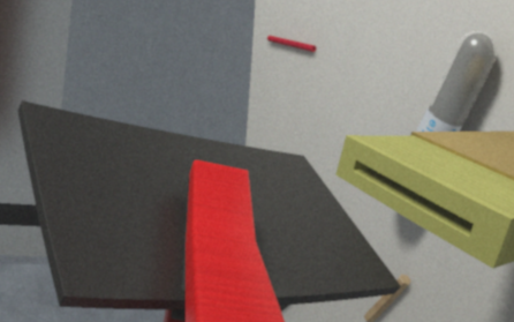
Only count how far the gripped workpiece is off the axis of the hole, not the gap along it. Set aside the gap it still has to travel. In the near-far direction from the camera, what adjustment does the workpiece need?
Move it farther from the camera.
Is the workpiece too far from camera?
No
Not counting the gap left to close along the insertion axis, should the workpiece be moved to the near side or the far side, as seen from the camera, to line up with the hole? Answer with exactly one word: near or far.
far
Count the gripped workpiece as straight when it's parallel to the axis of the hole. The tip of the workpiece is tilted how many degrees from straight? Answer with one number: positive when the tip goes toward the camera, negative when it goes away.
-7°
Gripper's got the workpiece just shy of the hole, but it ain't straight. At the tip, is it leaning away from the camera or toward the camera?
Away
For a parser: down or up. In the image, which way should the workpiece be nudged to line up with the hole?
up
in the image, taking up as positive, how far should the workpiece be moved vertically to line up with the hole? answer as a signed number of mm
+6 mm
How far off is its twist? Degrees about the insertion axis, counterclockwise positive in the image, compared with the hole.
-19
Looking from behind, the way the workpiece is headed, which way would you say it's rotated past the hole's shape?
Clockwise.
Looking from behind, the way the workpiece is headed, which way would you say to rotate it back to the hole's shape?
Counterclockwise.
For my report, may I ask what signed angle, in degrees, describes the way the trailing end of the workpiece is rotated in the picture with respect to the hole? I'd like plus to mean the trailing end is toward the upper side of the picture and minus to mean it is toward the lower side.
+5°
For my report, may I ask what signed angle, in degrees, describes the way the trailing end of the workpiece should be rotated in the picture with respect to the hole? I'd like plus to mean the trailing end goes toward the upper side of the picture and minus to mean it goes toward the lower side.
-5°
